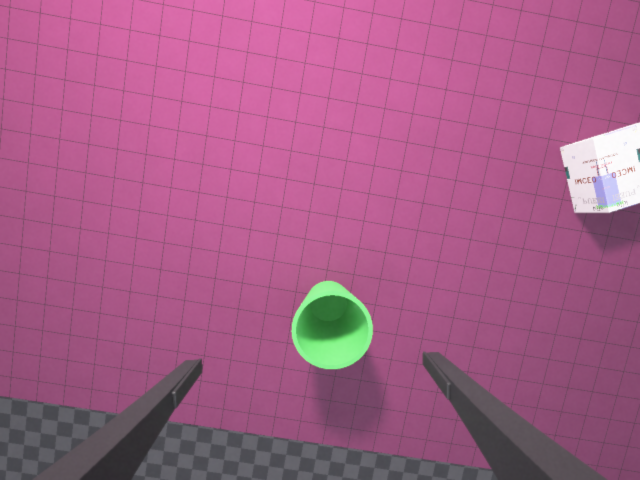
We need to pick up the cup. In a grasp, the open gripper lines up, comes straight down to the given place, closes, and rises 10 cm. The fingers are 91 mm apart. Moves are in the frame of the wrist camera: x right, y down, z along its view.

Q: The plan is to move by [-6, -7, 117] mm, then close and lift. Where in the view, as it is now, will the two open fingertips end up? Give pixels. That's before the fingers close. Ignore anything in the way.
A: [253, 294] and [364, 291]

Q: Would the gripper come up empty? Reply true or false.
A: true

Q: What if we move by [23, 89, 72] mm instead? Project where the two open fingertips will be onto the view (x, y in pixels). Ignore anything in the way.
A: [281, 450] and [417, 445]

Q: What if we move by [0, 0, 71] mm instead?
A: [246, 318] and [384, 314]

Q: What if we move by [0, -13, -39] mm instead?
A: [145, 379] and [471, 368]

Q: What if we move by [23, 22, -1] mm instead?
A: [258, 419] and [479, 411]

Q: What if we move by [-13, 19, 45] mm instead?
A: [211, 364] and [371, 359]

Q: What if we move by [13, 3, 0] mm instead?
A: [235, 372] and [454, 365]

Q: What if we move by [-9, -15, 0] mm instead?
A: [180, 329] and [400, 322]
